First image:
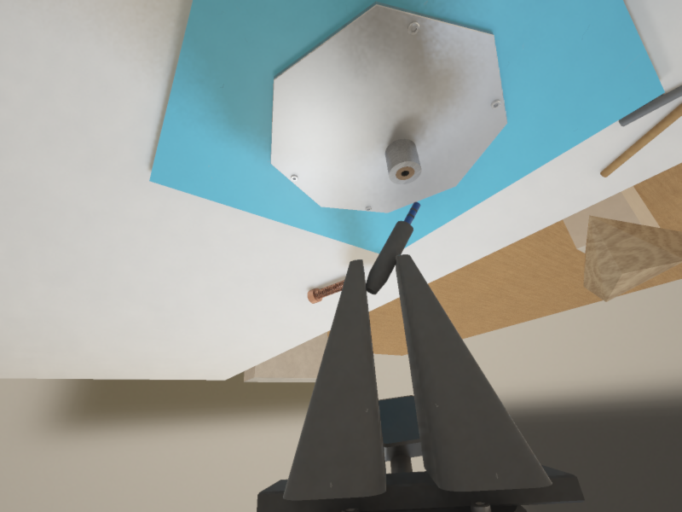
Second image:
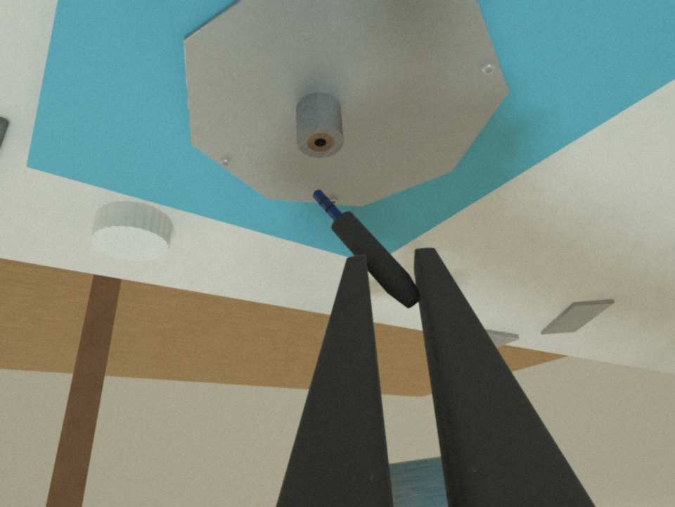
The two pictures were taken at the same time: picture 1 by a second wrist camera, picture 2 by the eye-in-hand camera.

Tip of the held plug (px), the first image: (417, 203)
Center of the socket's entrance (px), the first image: (405, 173)
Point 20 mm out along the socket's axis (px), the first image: (411, 206)
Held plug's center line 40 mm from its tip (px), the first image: (378, 275)
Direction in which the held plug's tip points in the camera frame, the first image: [0.48, -0.80, 0.36]
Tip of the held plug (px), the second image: (316, 192)
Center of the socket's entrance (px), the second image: (320, 142)
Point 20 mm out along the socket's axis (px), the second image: (323, 190)
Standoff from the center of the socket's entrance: 19.7 mm
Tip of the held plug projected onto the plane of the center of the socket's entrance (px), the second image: (313, 145)
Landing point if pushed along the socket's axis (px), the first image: (410, 171)
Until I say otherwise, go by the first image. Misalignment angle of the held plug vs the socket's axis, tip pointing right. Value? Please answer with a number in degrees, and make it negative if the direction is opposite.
32
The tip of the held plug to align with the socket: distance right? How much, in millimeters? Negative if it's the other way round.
-2.6
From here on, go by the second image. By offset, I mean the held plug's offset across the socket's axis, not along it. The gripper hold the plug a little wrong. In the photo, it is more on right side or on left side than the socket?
Left side
